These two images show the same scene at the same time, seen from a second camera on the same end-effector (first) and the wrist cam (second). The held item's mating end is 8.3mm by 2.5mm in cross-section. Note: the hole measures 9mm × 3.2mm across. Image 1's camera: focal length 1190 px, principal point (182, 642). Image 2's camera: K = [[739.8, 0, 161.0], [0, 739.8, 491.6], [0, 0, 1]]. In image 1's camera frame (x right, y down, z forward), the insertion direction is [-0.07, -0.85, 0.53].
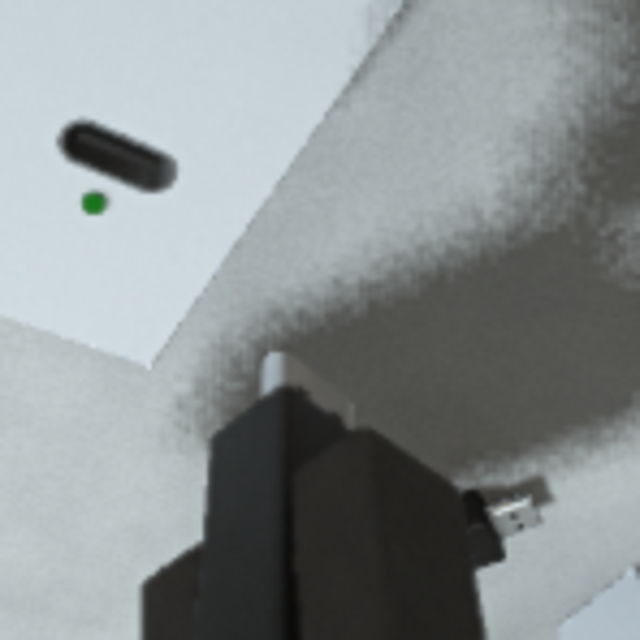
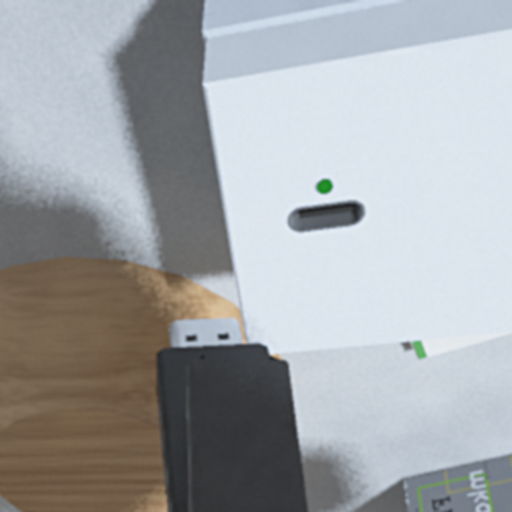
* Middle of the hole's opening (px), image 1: (118, 157)
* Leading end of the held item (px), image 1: (307, 384)
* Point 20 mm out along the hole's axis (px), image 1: (130, 344)
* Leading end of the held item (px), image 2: (203, 325)
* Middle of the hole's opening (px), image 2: (325, 216)
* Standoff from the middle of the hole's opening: 1.74 cm
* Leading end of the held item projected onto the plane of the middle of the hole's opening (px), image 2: (210, 230)
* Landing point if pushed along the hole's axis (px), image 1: (280, 228)

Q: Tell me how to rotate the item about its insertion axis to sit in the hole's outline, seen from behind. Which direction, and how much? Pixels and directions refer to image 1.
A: Counterclockwise, 12 degrees

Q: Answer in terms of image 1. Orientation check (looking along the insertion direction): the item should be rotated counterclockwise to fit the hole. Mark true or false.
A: True

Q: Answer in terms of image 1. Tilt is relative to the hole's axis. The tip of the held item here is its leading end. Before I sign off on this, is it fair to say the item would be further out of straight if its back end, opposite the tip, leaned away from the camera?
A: No

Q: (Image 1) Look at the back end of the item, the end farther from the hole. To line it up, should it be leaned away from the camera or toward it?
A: Away

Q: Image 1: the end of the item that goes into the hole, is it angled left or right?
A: right

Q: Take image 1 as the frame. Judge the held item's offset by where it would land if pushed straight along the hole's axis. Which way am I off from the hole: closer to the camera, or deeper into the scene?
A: Deeper into the scene.

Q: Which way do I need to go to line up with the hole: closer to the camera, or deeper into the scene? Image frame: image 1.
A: Closer to the camera.
